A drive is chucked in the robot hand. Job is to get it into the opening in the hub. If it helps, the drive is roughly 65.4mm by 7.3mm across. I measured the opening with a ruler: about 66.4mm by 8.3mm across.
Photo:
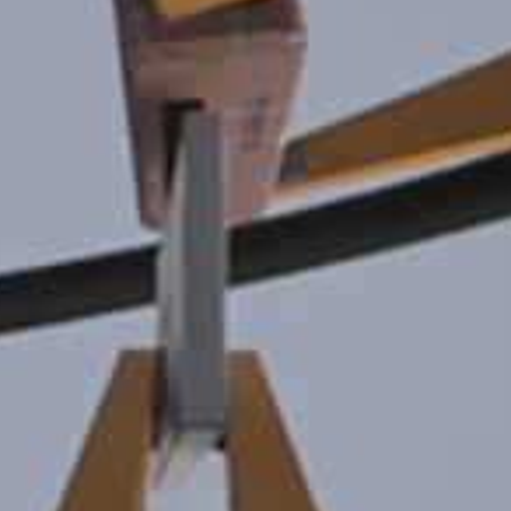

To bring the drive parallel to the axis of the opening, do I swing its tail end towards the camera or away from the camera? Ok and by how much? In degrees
away, 5 deg
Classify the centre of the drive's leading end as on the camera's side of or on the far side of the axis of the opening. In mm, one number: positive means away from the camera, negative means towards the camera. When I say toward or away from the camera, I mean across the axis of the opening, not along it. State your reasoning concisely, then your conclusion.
Leading end at [186, 193], opening at [183, 172]
Gap along the axis ≈ 7.9 mm
Pushed straight in, it lands at [182, 161]
Its miss has a component of 11.5 px towards the camera
Scale that way ≈ 1.9 px/mm
Offset = 11.5 / 1.9 = 6.1 mm
So: -6.1
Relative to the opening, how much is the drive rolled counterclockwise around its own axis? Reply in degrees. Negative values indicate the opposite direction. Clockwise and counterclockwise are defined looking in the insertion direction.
-6
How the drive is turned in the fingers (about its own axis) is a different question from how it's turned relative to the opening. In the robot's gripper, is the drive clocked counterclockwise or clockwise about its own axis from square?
clockwise
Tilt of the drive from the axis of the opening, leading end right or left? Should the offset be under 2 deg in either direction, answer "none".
right
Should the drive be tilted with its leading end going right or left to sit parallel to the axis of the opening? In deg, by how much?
left, 8 deg
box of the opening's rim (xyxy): [161, 96, 204, 228]
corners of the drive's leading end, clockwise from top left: [189, 110], [221, 112], [184, 254], [160, 253]
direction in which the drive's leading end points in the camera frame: [0.01, -0.92, 0.40]
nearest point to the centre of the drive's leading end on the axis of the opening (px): [187, 204]
